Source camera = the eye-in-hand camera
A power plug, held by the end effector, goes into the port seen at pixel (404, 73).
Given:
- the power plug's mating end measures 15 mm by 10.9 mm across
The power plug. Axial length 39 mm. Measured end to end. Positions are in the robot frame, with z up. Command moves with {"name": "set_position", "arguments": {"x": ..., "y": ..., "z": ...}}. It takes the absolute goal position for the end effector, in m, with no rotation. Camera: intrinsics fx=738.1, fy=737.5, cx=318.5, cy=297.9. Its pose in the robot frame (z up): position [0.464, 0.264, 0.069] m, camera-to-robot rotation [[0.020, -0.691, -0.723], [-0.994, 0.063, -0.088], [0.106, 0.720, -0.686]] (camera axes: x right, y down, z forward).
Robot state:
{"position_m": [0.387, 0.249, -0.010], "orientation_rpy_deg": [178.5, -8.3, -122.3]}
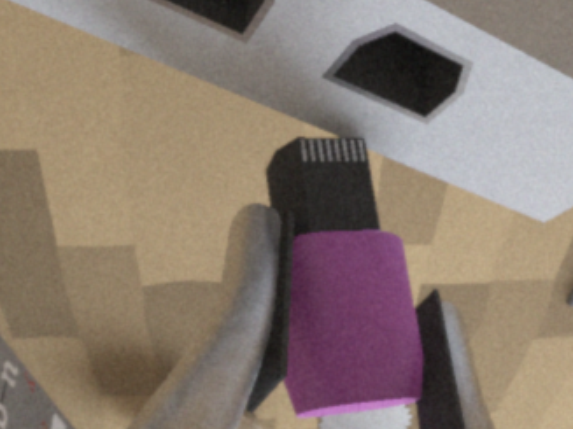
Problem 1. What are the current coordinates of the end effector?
[0.387, 0.249, -0.010]
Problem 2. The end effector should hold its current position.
{"name": "set_position", "arguments": {"x": 0.387, "y": 0.249, "z": -0.010}}
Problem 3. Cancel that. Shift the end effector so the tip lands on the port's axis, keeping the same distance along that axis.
{"name": "set_position", "arguments": {"x": 0.402, "y": 0.239, "z": -0.003}}
